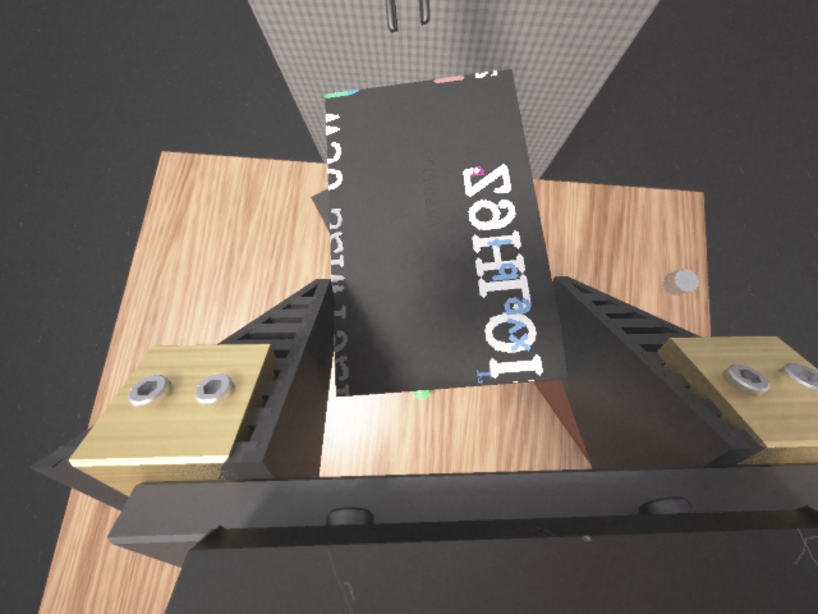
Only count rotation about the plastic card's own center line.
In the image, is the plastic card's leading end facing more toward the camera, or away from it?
Away
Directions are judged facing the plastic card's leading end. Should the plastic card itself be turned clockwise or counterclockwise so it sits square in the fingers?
Counterclockwise
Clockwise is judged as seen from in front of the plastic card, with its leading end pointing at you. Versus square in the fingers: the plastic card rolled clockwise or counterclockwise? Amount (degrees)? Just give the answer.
Clockwise, 6°
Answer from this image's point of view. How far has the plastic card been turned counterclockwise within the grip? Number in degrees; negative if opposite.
6
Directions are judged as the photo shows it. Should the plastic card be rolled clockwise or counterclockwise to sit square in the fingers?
Clockwise
